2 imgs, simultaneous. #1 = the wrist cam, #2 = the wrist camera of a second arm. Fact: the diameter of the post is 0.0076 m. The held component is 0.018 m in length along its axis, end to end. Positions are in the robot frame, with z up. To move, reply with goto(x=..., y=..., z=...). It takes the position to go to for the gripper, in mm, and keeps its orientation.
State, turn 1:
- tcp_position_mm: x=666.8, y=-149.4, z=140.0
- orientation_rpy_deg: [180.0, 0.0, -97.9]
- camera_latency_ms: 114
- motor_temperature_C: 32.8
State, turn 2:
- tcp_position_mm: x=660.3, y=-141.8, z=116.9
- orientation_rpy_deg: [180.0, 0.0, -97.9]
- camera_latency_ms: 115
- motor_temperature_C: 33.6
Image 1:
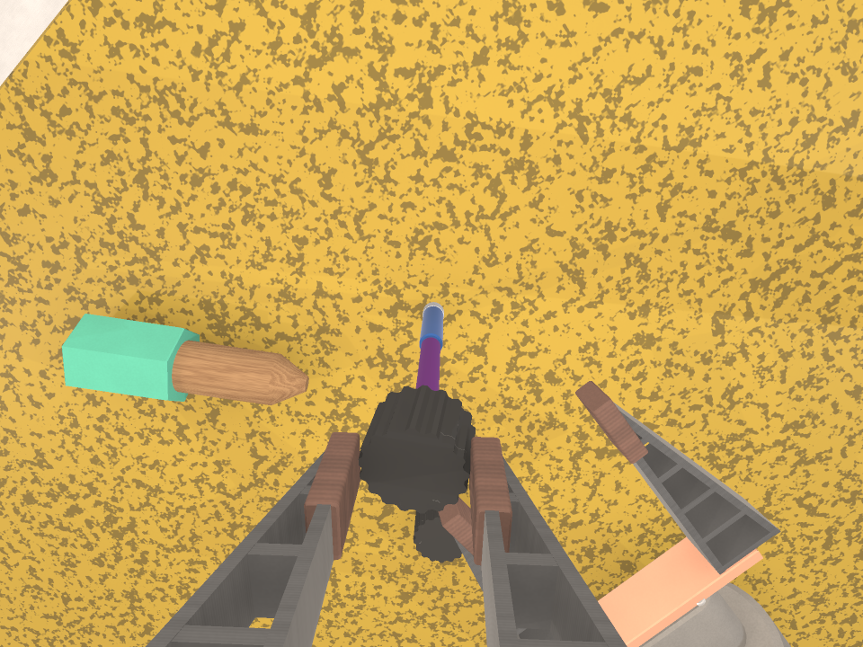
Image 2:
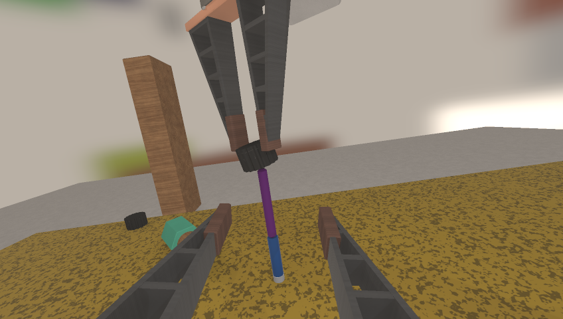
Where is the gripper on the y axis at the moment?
-141.8 mm

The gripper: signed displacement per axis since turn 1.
x=-6.5, y=7.6, z=-23.1
